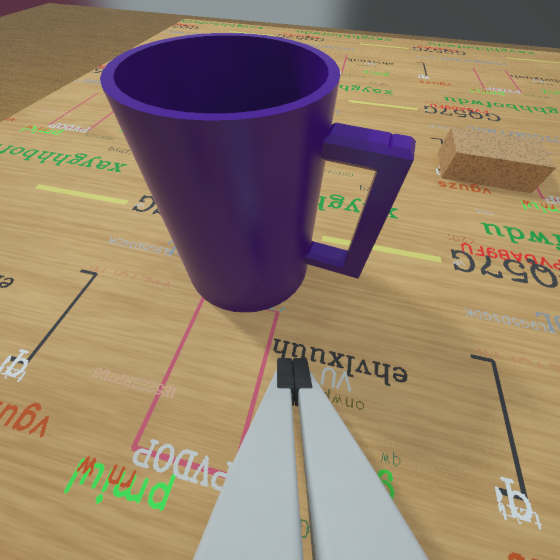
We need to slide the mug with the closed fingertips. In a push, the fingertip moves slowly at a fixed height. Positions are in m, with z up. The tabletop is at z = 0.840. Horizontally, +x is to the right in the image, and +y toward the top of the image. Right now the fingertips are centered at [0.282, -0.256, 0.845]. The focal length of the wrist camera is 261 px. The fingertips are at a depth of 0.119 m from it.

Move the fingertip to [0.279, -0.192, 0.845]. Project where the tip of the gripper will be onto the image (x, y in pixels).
[284, 257]

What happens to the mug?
It slides, and turns counterclockwise by about 20° (seen from above).
